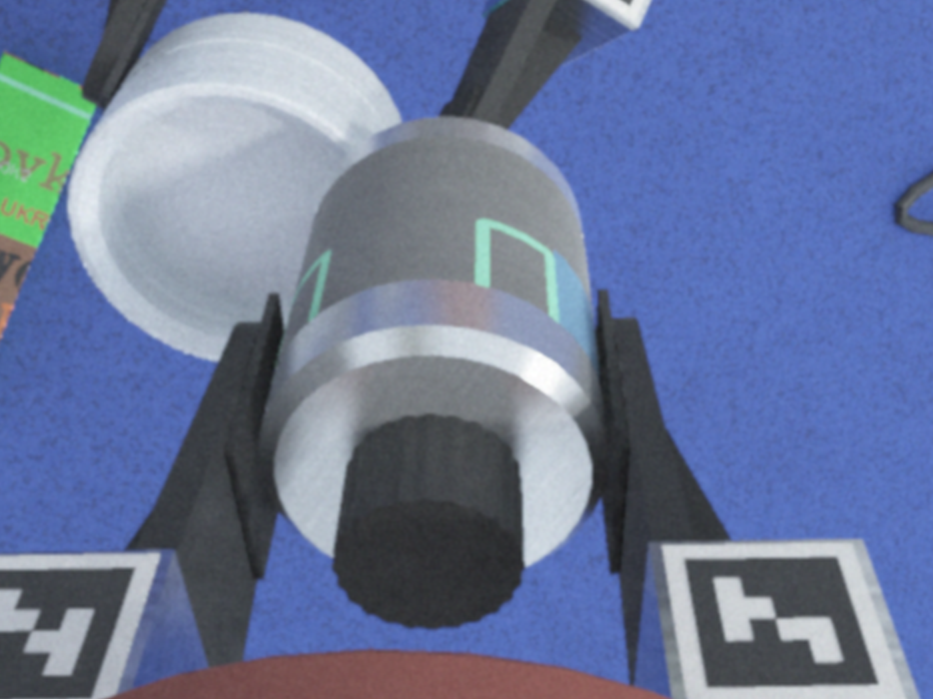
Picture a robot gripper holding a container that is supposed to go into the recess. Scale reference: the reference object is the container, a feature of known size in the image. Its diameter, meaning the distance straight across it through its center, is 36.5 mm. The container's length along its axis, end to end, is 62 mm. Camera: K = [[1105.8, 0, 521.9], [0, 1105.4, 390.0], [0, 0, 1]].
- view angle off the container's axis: 31°

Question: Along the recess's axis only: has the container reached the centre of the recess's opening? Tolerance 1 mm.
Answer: yes
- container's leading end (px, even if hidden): (449, 233)
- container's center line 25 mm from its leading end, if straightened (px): (442, 340)
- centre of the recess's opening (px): (235, 238)

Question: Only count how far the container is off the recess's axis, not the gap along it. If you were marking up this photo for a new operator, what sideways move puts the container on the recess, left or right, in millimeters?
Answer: Left, 28.3 mm

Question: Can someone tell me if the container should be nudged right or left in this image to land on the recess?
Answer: It should be nudged left.

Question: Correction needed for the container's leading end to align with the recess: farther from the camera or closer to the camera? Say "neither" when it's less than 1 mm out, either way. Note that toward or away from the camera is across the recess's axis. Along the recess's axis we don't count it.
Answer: farther
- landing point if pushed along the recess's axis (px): (449, 233)
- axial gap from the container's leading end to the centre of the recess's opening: 0.2 mm
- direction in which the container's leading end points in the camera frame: [-0.02, -0.62, 0.78]
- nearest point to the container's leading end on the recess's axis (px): (235, 239)
